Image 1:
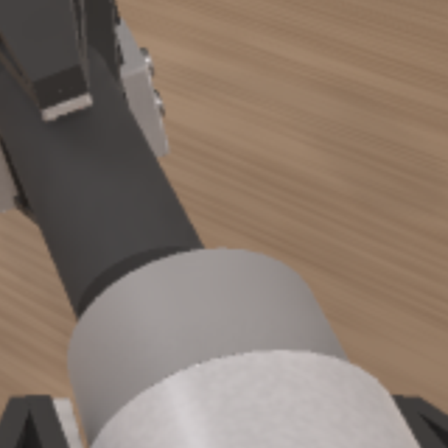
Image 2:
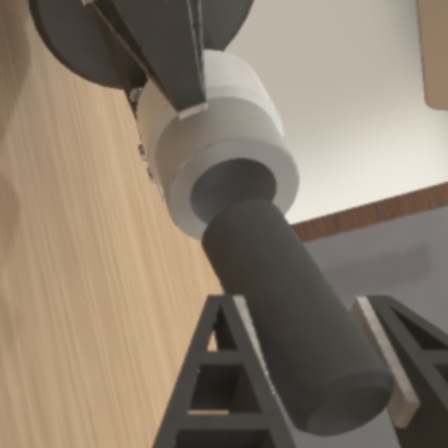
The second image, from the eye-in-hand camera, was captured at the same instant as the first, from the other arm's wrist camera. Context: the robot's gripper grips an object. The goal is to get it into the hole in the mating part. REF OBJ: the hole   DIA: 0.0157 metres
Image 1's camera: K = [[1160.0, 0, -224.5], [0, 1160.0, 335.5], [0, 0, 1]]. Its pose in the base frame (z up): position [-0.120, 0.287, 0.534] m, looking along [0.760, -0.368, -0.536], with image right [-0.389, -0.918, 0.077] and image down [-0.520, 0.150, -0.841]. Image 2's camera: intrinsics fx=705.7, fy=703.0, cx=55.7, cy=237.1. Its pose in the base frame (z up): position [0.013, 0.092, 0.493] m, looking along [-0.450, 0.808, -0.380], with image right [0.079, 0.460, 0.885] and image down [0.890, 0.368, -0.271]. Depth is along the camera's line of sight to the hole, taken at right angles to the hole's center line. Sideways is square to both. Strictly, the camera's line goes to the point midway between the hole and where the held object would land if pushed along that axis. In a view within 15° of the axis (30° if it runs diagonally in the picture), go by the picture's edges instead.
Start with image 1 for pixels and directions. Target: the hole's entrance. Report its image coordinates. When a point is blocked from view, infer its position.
x=189, y=343
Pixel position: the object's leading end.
x=151, y=307
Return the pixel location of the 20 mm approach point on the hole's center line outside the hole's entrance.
x=141, y=223
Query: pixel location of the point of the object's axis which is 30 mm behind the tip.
x=65, y=126
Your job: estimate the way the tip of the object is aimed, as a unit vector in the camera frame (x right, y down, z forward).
[0.13, 0.75, -0.65]
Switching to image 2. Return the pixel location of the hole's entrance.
x=233, y=194
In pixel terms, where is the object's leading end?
x=238, y=226
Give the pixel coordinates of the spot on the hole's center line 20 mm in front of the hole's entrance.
x=262, y=267
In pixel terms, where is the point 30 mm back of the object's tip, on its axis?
x=319, y=363
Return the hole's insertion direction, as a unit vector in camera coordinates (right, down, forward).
[-0.04, -0.63, 0.77]
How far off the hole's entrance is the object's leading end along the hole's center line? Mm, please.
6.7 mm
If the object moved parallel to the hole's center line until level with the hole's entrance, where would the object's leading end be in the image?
x=230, y=204
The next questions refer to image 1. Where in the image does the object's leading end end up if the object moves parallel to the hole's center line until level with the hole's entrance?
x=167, y=350
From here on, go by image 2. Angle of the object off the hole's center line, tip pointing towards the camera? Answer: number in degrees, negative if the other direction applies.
8.1
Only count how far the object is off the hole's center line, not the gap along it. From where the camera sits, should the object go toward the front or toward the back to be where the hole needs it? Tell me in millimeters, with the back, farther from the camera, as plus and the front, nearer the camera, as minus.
-1.9 mm
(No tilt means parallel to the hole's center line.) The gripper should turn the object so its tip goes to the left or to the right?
So the tip goes to the right.
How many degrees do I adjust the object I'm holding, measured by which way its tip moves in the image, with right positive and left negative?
7.0°
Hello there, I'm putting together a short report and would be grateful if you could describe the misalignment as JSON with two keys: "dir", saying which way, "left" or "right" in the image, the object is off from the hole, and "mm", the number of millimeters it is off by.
{"dir": "left", "mm": 1.1}
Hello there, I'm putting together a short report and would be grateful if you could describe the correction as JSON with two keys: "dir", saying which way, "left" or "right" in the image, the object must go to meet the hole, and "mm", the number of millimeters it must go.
{"dir": "right", "mm": 1.1}
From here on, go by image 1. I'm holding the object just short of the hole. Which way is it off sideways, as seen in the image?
Left.
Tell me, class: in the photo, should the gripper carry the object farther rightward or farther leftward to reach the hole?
It should carry it farther rightward.
